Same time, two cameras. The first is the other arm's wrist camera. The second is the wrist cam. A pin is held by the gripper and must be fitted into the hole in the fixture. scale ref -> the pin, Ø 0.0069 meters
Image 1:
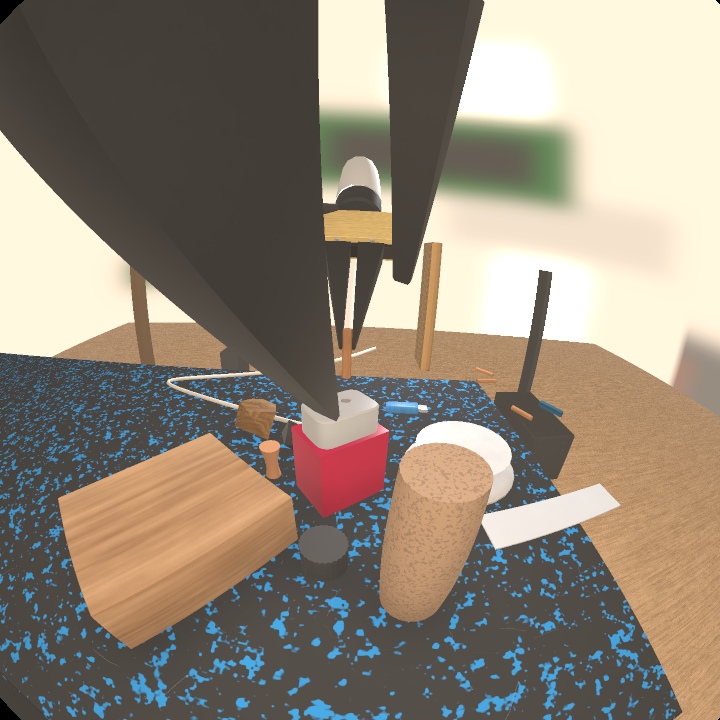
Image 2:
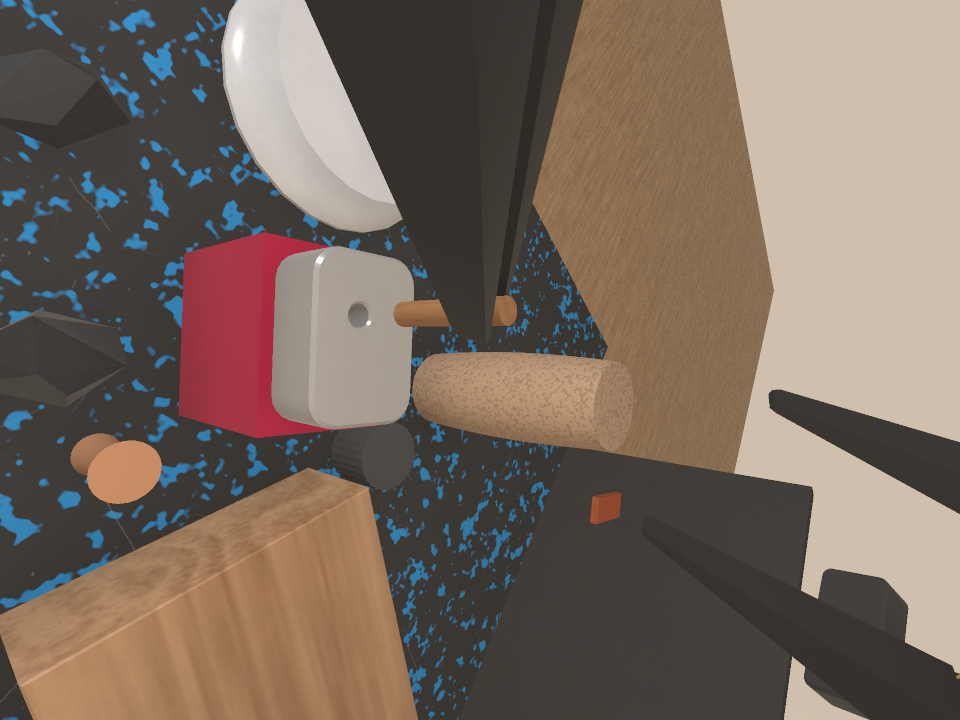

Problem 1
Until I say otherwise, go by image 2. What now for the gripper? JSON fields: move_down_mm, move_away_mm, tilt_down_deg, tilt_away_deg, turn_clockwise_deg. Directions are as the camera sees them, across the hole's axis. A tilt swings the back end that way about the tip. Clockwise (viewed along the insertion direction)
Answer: {"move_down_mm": 0.0, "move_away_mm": -0.2, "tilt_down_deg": 0, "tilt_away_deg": 0, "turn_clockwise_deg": 0}
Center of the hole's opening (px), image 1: x=345, y=400
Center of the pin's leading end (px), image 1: x=346, y=376
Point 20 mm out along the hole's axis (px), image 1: x=346, y=376
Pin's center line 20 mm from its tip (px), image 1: x=347, y=351
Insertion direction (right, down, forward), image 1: [-0.05, 0.94, 0.34]
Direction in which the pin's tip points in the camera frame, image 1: [-0.05, 0.94, 0.34]
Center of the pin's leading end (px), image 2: x=403, y=314
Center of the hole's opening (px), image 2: x=360, y=315
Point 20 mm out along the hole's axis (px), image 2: x=404, y=314
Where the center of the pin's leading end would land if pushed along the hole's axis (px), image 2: x=360, y=315
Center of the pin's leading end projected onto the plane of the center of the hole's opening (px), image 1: x=345, y=400
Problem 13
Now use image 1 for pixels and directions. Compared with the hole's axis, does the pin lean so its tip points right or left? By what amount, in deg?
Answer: 0°
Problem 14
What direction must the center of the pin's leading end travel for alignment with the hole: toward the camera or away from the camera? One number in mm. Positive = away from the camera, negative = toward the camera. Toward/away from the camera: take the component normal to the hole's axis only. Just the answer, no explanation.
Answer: 0
